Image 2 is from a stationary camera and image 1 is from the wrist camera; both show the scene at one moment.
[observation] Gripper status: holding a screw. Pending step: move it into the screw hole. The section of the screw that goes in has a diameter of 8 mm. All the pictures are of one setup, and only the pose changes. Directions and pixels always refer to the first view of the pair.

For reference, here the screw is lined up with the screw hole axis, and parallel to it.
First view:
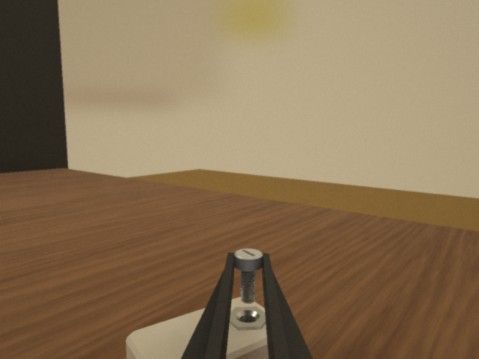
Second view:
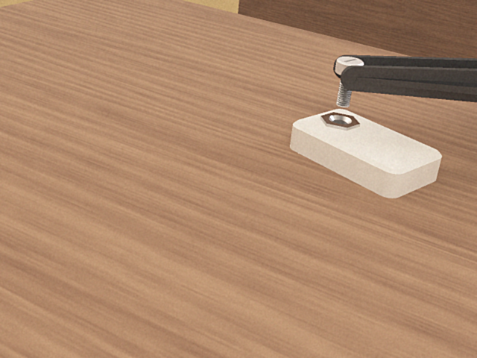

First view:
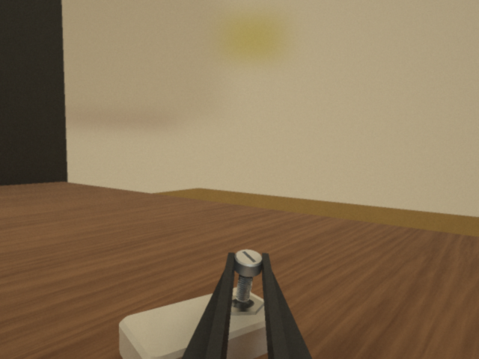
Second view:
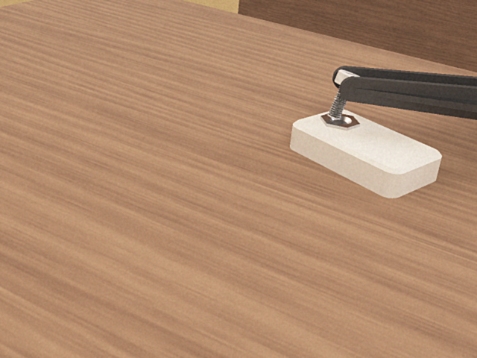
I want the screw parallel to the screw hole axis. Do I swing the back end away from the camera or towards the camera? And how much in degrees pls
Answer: away, 16 deg
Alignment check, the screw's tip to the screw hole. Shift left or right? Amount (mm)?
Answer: 0 mm
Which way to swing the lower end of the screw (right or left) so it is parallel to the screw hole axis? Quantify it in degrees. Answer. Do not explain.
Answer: right, 7 deg
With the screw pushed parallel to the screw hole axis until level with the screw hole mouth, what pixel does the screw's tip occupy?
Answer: [242, 299]

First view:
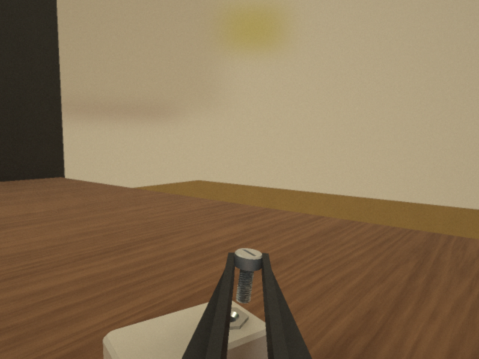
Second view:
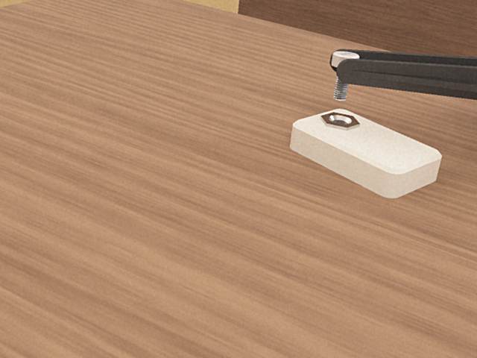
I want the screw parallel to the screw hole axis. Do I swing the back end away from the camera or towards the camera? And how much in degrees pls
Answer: away, 1 deg
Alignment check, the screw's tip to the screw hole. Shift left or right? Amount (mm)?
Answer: left, 9 mm
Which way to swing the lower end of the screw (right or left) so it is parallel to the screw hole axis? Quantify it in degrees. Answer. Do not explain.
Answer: right, 6 deg
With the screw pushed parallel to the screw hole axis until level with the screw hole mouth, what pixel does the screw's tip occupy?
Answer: [242, 316]
